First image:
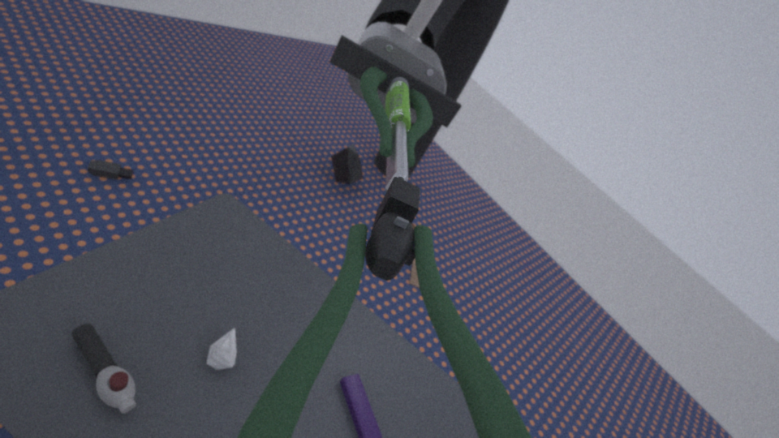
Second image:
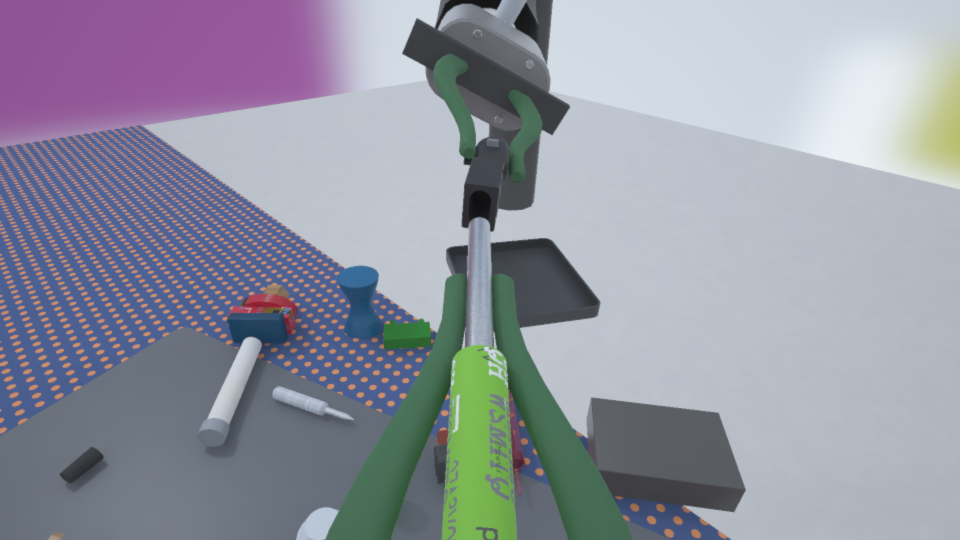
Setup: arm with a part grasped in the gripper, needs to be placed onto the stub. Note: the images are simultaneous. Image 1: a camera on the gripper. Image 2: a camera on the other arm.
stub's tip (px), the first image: (396, 185)
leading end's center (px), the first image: (398, 200)
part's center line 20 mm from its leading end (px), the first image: (393, 223)
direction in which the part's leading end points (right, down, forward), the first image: [0.10, -0.49, 0.87]
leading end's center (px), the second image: (479, 208)
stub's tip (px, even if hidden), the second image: (479, 233)
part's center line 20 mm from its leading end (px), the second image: (486, 180)
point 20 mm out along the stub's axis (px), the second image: (479, 204)
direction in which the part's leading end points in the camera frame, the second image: [-0.13, 0.63, -0.76]
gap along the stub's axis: 14.3 mm
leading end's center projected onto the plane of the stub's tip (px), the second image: (479, 229)
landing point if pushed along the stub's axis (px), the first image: (398, 183)

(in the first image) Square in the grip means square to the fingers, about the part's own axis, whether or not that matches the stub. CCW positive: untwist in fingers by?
+23°

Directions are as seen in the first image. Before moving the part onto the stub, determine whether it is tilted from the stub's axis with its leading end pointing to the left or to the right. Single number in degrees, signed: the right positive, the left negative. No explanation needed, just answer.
5

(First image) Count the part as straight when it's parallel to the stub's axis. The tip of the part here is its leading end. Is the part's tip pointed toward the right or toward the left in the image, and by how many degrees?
Toward the right, 5°

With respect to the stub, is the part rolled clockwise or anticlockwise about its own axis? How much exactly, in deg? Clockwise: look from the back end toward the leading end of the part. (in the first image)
5° anticlockwise

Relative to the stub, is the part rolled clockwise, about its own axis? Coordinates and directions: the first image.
no

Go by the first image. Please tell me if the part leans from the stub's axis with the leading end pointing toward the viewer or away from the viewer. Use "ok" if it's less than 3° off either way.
away
